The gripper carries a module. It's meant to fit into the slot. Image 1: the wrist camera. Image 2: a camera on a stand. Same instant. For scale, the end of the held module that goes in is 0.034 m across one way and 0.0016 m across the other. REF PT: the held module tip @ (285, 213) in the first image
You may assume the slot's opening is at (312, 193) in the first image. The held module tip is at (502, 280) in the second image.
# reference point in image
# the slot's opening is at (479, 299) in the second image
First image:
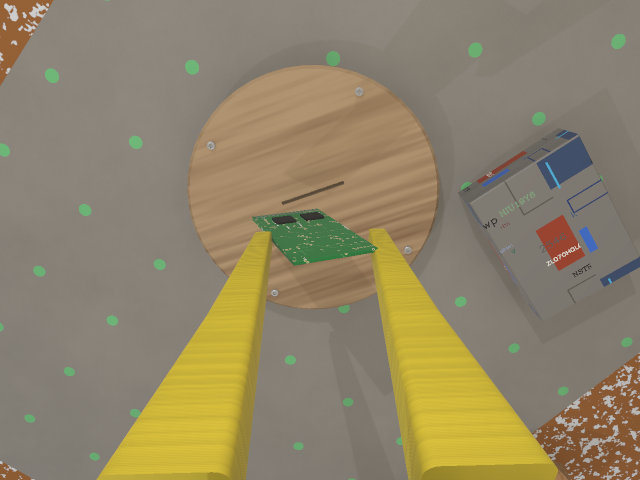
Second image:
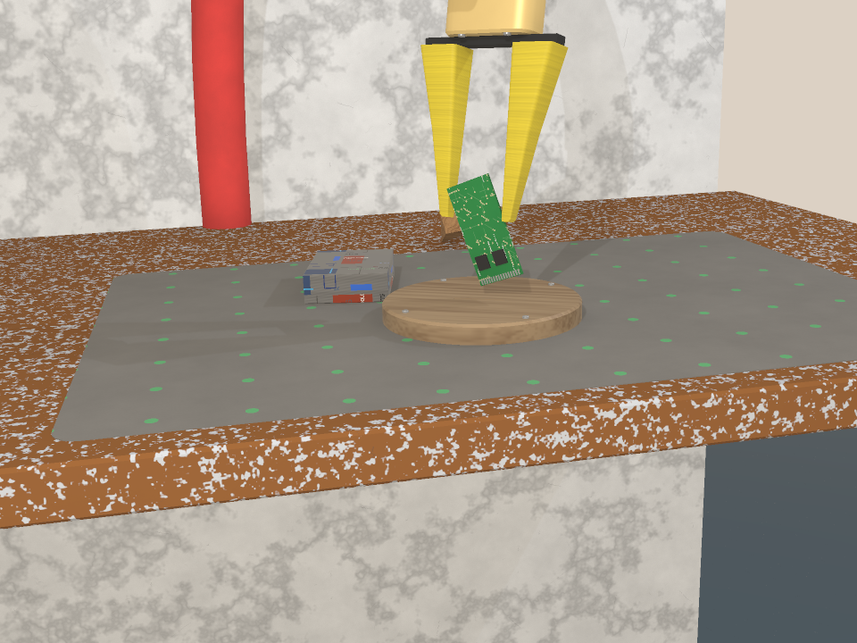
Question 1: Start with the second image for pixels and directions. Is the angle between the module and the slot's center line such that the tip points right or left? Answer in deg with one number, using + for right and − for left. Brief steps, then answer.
Tip at (502, 280)
50 mm back along its center line: (476, 208)
If it were straight, that would be at (501, 204)
The difference has a component of 24.4 px left
At about 1.54 px/mm, that's 24.4 / 1.54 = 15.8 mm
Its tail end leans asin(15.8 / 50) = 18° that way, so its tip points right
Final answer: +18
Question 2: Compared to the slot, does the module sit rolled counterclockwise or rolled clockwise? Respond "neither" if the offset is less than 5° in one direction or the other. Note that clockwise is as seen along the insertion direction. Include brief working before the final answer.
Across its tip, its midline runs from (481, 285) to (523, 273)
Matched to the slot, that would run from (478, 287) to (525, 272)
So it's rolled about 18° clockwise
Final answer: clockwise
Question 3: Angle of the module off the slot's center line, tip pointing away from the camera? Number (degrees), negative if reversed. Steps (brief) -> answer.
If it were straight, the module would be seen about 77° from end-on
It's seen about 85° from end-on
Its tail end leans 85 - 77 = 8° away from the camera, so its tip points toward the camera
Final answer: -8
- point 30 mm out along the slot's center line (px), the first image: (312, 210)
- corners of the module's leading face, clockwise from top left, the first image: (252, 216), (317, 208), (317, 211), (252, 219)
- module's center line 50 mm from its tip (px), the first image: (320, 242)
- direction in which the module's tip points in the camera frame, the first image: [-0.35, -0.28, 0.89]
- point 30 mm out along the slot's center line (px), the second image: (478, 254)
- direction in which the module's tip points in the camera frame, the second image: [0.34, 0.94, 0.10]
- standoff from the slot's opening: 13.2 mm
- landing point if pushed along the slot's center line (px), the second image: (502, 299)
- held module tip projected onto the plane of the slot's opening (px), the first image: (286, 206)
